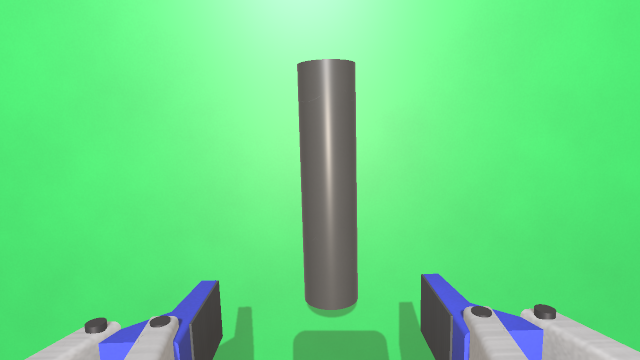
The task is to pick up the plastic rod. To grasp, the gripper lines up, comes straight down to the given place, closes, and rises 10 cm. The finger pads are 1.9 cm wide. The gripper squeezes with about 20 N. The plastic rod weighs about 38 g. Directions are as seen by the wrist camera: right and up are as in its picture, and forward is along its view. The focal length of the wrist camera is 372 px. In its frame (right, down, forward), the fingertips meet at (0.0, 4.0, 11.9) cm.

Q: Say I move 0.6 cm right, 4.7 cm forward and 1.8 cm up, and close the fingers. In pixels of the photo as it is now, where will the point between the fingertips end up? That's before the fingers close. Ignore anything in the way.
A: (334, 230)

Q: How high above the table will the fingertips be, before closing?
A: 0.5 cm

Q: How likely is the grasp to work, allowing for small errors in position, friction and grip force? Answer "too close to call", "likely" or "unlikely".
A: likely

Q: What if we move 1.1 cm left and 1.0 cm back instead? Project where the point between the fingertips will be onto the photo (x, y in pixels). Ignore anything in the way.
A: (283, 317)

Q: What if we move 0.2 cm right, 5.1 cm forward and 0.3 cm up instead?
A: (325, 261)
